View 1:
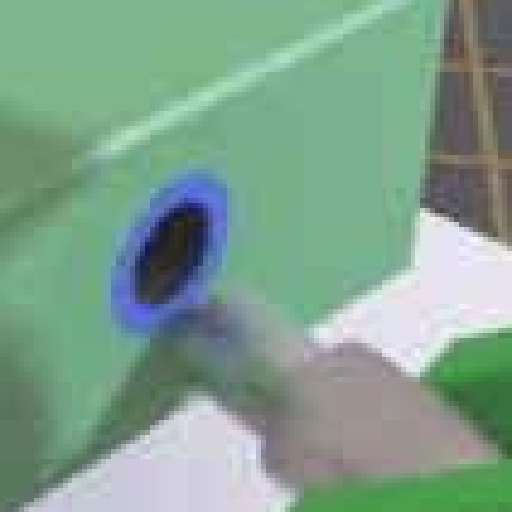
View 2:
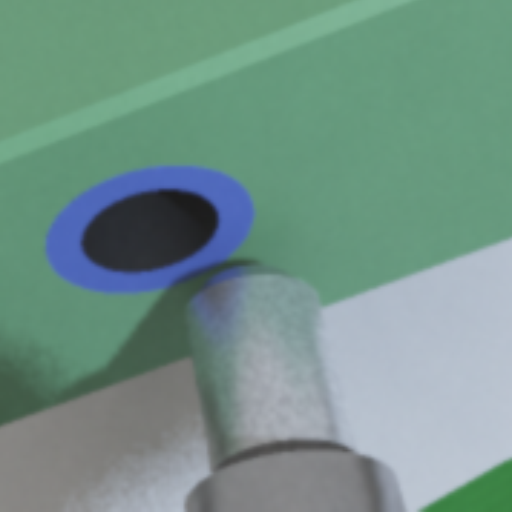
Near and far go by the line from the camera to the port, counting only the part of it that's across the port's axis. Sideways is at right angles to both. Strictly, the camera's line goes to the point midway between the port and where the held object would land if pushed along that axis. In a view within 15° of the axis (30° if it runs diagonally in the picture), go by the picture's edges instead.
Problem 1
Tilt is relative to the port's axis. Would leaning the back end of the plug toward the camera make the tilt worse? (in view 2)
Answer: No
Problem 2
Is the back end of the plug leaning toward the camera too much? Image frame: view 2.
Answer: No
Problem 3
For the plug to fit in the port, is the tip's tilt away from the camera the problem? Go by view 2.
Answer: No
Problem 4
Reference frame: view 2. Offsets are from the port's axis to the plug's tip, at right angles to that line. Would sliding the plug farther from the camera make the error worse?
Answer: Yes
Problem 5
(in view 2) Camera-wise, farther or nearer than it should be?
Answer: Farther
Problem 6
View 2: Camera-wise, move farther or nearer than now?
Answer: Nearer
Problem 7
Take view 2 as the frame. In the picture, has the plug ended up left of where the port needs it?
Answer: No
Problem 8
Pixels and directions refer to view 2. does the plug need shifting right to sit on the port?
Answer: no
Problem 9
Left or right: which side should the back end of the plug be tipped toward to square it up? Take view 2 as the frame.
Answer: Right
